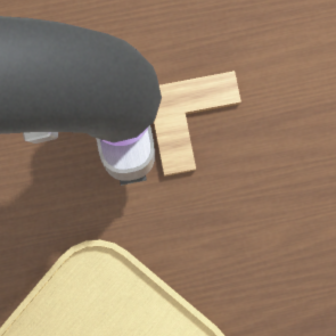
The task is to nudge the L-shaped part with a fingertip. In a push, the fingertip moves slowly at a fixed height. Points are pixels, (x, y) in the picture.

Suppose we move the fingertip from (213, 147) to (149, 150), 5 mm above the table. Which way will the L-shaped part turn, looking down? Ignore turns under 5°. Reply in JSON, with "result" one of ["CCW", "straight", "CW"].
{"result": "CW"}

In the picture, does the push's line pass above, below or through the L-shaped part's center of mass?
Below it

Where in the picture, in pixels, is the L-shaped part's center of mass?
(186, 114)

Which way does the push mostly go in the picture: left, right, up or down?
left
